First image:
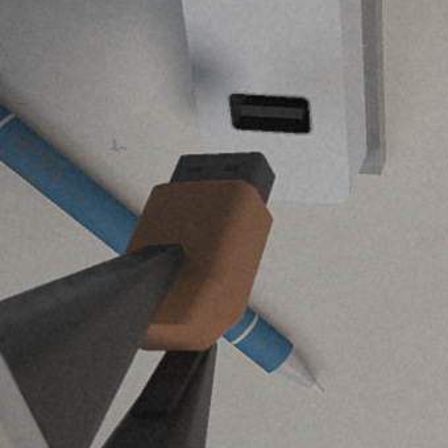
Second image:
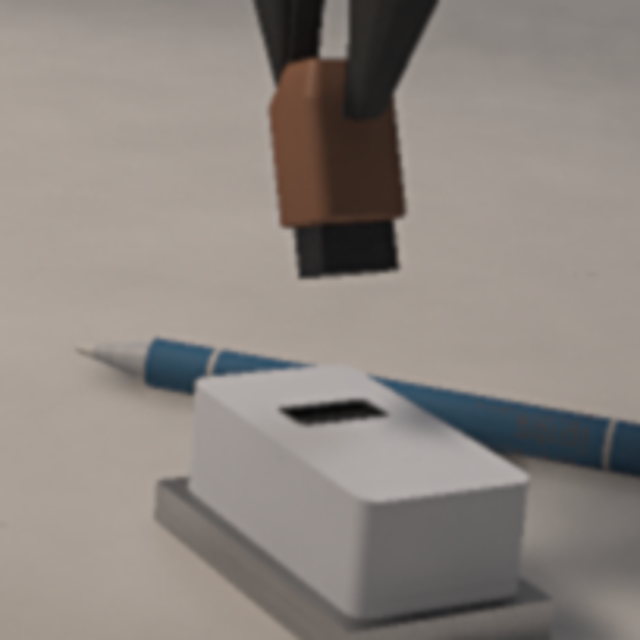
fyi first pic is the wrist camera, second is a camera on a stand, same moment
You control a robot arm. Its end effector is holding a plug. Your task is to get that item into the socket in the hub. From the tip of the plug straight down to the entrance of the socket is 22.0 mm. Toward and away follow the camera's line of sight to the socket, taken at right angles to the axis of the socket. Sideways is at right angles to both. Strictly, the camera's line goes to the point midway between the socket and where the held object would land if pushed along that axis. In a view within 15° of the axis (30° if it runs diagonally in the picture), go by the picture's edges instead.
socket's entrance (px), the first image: x=270, y=113
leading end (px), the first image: x=228, y=166
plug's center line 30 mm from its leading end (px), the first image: x=169, y=323
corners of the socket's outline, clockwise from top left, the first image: x=228, y=92, x=308, y=97, x=311, y=134, x=232, y=129
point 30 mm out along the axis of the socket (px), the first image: x=214, y=194
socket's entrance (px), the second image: x=333, y=412
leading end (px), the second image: x=349, y=275
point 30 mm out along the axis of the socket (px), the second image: x=349, y=223
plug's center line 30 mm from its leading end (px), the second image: x=329, y=78
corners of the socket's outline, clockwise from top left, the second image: x=276, y=408, x=363, y=398, x=390, y=415, x=302, y=425
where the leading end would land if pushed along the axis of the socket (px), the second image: x=337, y=413
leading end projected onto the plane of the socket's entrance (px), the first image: x=268, y=109

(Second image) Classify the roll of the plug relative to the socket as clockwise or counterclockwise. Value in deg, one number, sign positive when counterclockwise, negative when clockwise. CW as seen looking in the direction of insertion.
9

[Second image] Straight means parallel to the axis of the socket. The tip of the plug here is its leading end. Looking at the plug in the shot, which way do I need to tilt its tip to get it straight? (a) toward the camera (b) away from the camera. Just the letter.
b

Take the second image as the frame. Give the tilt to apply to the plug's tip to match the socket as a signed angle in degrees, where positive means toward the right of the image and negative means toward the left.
-11°
